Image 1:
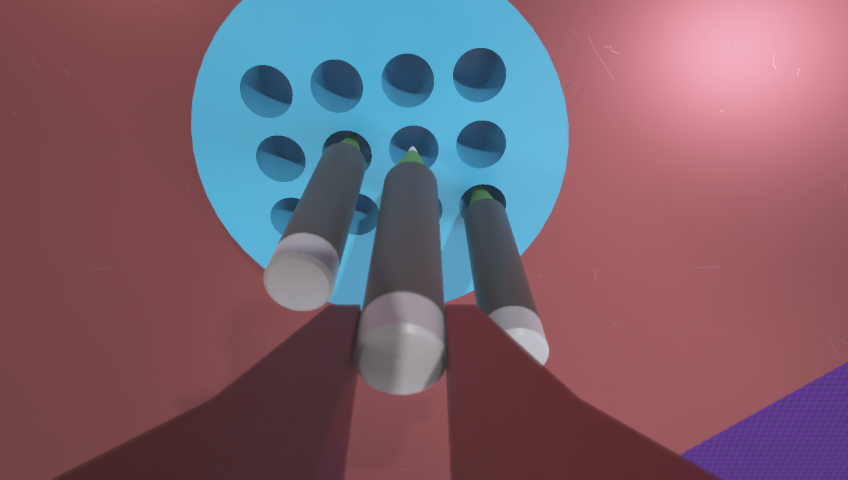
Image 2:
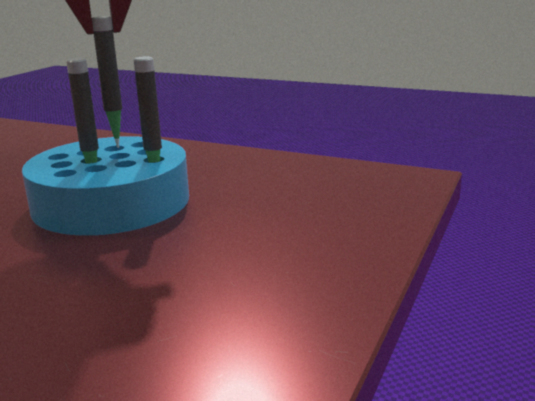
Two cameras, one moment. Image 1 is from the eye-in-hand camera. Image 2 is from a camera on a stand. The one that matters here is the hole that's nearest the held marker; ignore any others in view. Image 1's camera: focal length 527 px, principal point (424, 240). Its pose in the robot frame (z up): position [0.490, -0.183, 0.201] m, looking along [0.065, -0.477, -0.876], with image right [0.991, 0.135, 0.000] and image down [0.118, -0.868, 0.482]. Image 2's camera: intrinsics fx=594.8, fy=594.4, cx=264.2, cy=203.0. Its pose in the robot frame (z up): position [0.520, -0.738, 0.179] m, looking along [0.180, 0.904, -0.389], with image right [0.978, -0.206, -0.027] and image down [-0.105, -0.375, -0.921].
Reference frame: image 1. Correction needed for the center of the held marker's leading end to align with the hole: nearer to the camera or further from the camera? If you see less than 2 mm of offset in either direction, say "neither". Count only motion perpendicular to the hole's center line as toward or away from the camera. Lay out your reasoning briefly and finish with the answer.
Image 1: leading end at (412, 148), hole at (413, 149)
Image 2: leading end at (118, 147), hole at (119, 155)
Let g be the gap along the axis, d the offset away from image 1's camera, and s the offset to the right in image 1
s ≈ -0.4 mm
In image 1 it looks -0.4 mm out along the axis: 0.33 g + 0.94 d = -0.4
In image 2 it looks 7.2 mm out along the axis: 0.95 g - 0.3 d + 0.01 s = 7.2
Solving: g = 6.7 mm, d = -2.8 mm
=> further
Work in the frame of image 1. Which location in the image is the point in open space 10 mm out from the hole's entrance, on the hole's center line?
(413, 159)
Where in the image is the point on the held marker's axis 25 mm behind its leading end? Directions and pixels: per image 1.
(411, 176)
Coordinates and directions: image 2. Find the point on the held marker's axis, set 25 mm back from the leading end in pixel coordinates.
(114, 118)
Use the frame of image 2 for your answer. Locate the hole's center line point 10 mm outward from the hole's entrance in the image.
(118, 144)
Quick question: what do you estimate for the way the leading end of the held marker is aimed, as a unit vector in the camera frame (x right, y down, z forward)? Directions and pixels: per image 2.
[0.03, 0.92, 0.39]
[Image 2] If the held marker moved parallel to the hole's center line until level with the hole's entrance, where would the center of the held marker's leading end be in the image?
(118, 155)
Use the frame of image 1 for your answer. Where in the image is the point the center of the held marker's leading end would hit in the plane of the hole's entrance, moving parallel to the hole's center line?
(413, 142)
